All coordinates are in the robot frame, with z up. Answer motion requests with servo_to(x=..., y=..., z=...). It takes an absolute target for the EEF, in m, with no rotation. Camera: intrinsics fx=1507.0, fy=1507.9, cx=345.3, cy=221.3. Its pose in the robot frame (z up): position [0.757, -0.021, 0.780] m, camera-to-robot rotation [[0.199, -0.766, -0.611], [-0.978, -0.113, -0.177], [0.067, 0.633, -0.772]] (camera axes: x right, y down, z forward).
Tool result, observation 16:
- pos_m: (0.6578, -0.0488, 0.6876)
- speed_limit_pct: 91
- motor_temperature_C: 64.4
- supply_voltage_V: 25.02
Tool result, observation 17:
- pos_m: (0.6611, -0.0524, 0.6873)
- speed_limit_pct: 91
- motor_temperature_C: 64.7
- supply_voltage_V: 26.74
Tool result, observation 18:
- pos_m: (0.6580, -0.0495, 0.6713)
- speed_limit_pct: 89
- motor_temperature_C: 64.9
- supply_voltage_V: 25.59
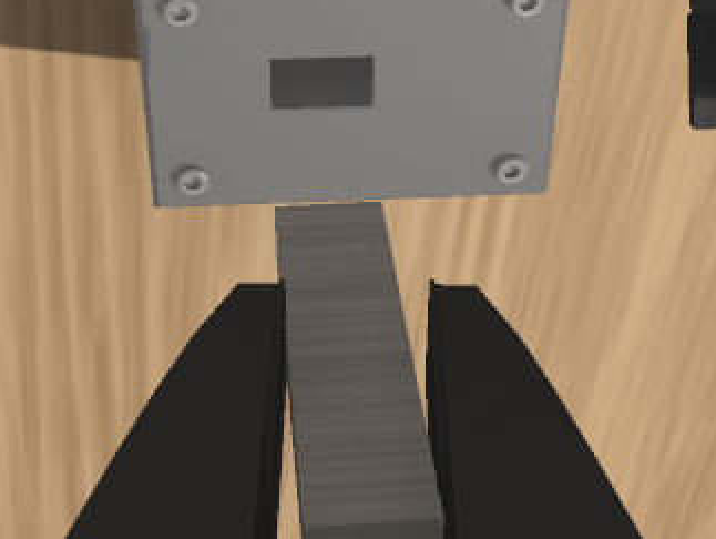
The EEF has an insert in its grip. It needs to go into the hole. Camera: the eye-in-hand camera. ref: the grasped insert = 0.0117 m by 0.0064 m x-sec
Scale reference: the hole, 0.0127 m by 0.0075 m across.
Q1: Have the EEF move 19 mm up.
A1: servo_to(x=0.6580, y=-0.0495, z=0.6903)
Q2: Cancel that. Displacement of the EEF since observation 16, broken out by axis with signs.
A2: (0.0002, -0.0007, -0.0163)
